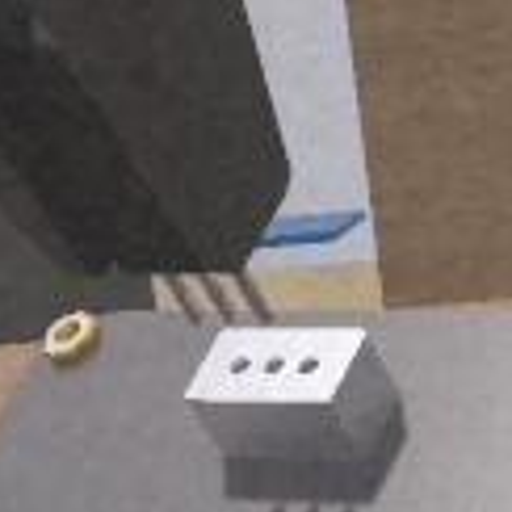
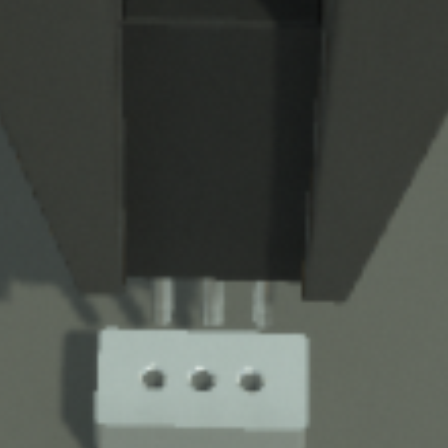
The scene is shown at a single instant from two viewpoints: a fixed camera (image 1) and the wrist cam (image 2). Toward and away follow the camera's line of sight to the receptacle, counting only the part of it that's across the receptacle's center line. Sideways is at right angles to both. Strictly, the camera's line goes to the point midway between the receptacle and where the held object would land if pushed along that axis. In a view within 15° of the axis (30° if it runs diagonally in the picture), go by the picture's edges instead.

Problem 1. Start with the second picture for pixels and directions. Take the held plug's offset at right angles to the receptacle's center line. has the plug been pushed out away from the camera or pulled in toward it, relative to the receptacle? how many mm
pushed out away from the camera, 0.8 mm
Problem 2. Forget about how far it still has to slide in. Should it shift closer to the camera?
Yes
